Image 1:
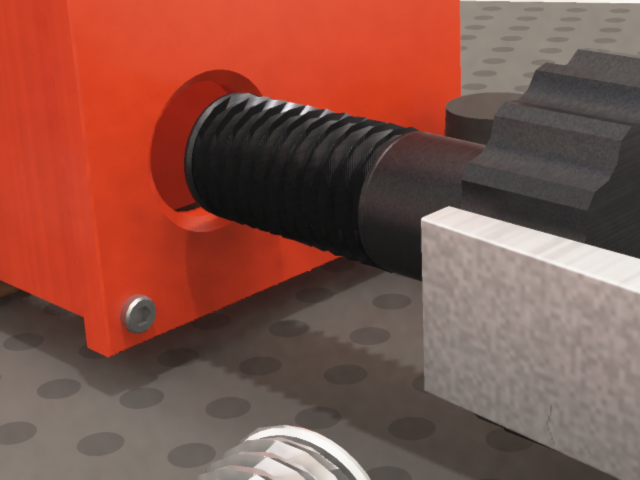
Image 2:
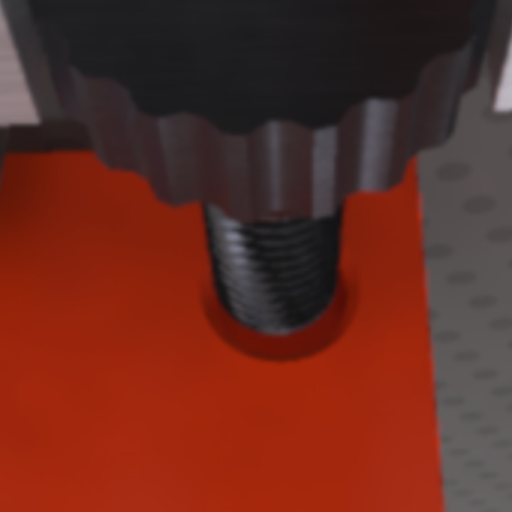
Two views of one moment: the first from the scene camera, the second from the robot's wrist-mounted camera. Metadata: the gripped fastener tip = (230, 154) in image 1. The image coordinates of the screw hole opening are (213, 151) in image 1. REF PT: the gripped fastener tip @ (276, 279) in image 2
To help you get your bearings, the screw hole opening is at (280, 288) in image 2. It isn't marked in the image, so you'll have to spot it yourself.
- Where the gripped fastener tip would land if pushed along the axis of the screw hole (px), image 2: (276, 288)
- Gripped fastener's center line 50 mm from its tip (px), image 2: (268, 91)
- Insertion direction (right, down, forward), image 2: [0.00, 0.34, 0.94]
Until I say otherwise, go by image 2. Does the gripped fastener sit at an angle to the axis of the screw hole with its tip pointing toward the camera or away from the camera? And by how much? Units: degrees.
0°
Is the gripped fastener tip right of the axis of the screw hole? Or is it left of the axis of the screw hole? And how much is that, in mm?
Left, 0.6 mm
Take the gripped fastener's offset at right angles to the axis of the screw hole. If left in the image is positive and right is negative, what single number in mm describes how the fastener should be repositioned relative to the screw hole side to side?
-0.6 mm
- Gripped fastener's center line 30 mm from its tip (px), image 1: (374, 193)
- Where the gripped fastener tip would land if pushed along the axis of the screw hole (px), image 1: (216, 150)
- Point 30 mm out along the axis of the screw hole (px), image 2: (277, 190)
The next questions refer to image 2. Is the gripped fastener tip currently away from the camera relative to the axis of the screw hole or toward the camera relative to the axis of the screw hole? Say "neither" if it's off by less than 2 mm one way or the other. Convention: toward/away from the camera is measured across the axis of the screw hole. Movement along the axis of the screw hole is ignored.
neither
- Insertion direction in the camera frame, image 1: [-0.71, -0.23, 0.67]
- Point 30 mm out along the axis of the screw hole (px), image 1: (354, 190)
